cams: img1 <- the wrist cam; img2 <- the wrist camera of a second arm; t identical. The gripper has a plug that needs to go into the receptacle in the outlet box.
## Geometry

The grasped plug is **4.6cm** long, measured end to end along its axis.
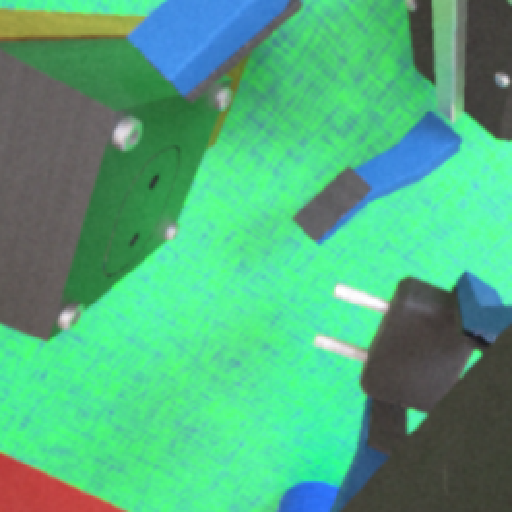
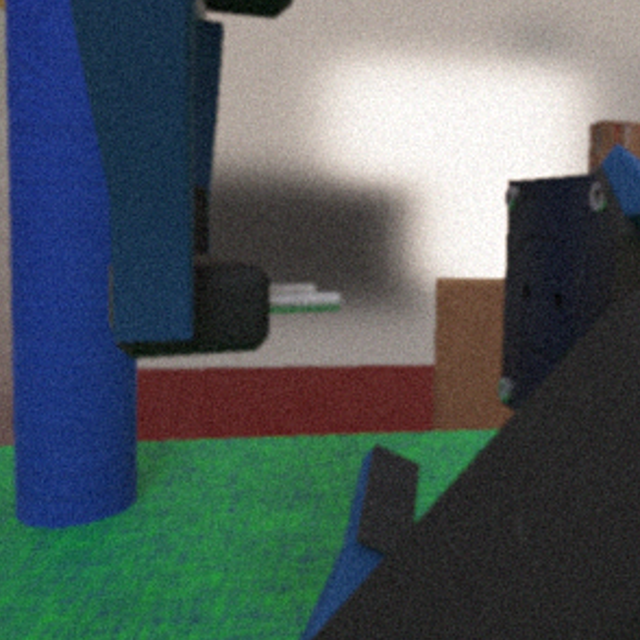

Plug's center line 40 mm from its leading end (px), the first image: (444, 355)
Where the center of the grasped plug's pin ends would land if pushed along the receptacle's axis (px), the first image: (138, 225)
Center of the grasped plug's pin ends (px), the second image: (326, 296)
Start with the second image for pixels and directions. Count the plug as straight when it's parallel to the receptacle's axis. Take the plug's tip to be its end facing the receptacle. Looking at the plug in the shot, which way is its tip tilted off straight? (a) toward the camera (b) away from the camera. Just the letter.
b
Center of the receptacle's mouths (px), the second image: (541, 296)
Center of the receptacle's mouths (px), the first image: (143, 211)
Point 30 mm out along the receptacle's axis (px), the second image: (434, 298)
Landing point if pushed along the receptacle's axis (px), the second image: (534, 292)
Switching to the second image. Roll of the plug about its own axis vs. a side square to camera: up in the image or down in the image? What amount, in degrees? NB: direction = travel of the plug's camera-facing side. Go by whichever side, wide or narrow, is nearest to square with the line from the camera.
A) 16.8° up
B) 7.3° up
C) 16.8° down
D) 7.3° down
D
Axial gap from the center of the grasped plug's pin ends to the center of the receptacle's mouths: 56.1 mm
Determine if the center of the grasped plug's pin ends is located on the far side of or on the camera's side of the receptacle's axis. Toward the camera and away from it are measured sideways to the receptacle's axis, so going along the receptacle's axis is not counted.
Far side
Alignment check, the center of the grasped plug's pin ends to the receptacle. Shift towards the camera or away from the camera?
Towards
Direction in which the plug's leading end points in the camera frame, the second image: [0.86, 0.00, 0.52]
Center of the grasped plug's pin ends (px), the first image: (324, 314)
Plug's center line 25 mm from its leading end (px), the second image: (217, 299)
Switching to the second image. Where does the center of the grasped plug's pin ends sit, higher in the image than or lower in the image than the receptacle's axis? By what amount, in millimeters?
Higher, 1.0 mm
